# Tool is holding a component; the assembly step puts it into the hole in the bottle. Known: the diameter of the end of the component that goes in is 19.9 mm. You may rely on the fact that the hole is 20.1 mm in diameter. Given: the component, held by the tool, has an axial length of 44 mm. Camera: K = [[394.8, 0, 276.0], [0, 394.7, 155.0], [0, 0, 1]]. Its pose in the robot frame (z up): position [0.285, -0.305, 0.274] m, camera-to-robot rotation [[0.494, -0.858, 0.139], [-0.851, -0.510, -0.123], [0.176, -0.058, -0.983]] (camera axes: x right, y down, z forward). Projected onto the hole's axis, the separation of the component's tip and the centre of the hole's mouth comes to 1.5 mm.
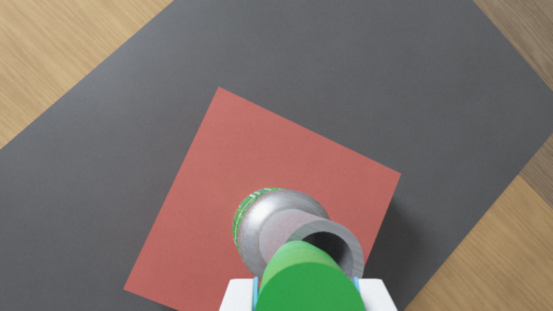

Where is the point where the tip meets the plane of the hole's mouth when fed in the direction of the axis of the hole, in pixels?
(296, 264)
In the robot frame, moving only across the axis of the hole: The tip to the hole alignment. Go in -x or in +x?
+x
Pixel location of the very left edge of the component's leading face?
(272, 265)
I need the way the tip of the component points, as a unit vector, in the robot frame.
[0.09, -0.15, -0.98]
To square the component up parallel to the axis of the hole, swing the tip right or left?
left
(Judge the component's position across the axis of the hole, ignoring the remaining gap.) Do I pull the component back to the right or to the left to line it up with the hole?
right
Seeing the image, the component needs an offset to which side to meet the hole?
The right
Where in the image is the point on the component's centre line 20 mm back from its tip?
(301, 284)
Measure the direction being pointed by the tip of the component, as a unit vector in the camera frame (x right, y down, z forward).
[0.00, 0.05, 1.00]
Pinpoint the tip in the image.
(297, 265)
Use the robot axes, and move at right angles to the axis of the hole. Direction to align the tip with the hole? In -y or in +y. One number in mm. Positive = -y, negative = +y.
+7
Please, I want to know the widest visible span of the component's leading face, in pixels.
51 px
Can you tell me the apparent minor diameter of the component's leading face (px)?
50 px
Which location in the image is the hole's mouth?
(322, 264)
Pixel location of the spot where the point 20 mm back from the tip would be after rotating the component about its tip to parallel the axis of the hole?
(315, 283)
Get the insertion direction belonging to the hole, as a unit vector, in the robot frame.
[0.00, 0.00, -1.00]
